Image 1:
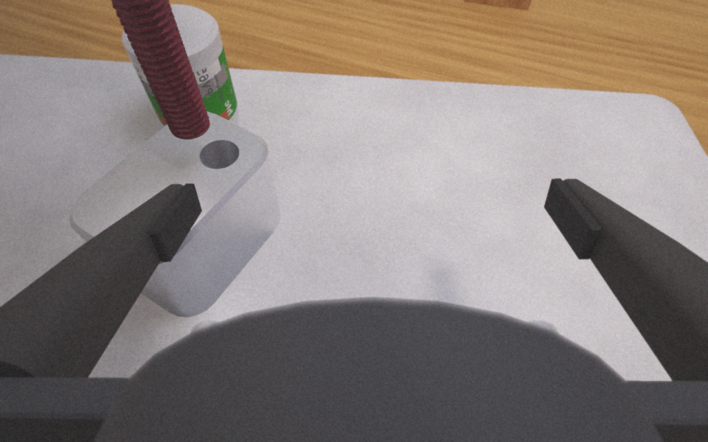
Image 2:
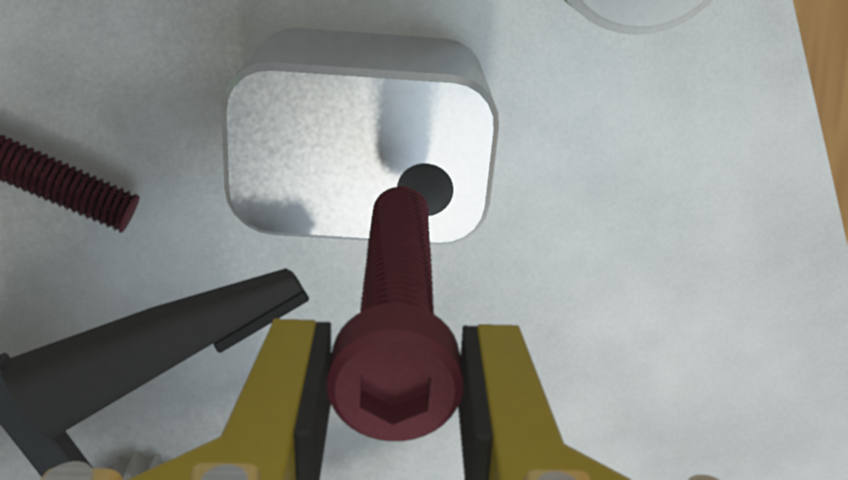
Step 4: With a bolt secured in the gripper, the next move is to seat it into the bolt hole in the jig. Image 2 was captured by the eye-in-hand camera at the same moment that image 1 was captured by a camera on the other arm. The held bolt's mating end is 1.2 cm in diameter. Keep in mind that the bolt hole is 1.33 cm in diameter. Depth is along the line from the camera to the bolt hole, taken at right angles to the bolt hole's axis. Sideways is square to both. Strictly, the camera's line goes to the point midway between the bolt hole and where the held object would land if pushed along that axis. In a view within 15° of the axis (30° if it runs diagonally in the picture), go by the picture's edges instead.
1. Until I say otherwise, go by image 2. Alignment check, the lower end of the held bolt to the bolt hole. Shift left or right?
right

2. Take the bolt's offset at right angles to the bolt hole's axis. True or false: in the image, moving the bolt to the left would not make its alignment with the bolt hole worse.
False
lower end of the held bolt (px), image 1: (190,126)
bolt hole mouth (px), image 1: (219,154)
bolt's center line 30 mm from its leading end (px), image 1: (153,33)
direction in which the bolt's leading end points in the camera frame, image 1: [-0.04, 0.55, 0.84]
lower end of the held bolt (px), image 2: (400,211)
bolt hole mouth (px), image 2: (425,190)
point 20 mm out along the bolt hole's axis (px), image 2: (426,226)
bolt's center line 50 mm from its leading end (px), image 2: (396,342)
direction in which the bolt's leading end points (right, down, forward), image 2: [-0.01, -0.43, 0.90]
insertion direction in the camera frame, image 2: [-0.01, -0.43, 0.90]
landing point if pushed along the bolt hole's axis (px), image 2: (400,182)
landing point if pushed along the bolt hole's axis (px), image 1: (205,162)
